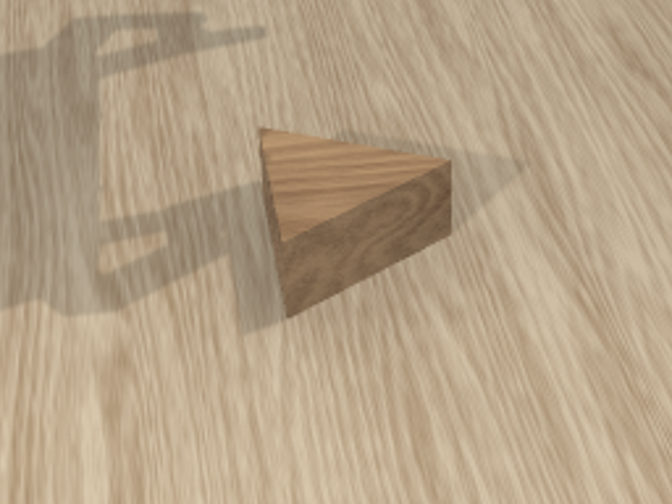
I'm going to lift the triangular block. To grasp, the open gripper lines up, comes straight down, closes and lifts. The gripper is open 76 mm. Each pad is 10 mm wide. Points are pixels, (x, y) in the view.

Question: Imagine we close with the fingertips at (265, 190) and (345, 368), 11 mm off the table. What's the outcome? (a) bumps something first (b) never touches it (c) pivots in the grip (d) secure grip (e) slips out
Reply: a
